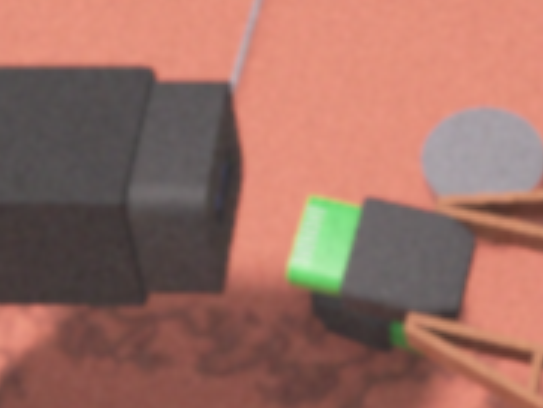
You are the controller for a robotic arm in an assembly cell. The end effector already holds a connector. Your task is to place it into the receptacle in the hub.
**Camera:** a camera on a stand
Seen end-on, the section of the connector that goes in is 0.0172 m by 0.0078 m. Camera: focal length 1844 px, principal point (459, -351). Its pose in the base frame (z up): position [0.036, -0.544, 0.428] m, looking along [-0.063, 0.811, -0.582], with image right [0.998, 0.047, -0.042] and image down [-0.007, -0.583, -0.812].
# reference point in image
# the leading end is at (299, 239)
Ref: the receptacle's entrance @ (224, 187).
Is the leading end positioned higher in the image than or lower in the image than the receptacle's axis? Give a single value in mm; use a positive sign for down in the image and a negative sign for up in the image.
9.8
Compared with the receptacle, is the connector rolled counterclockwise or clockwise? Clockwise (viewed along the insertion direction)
counterclockwise
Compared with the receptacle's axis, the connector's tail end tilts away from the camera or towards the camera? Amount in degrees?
towards, 2.6°
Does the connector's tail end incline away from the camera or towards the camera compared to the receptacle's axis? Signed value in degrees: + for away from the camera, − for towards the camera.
-2.6
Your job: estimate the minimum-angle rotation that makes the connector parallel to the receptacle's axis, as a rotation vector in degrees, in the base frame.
[0, -5, 11]
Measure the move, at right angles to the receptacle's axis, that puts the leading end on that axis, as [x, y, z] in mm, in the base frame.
[0.0, 12.4, 0.0]
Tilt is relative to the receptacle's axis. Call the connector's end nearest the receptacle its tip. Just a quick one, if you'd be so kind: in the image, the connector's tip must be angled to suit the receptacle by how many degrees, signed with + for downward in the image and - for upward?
+11.6°
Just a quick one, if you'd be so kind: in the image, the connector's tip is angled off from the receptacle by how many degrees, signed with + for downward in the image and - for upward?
-11.6°
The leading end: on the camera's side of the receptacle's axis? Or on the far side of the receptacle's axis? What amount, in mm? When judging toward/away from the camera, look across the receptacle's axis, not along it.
Can't tell exactly from this view: somewhere between 14.0 mm to the camera's side and 1.0 mm to the far side. I'd look again from closer, or from another side.
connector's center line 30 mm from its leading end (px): (445, 273)
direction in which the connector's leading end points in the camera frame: [-0.97, -0.17, 0.16]
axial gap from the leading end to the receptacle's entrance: 17.1 mm
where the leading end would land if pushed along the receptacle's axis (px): (215, 238)
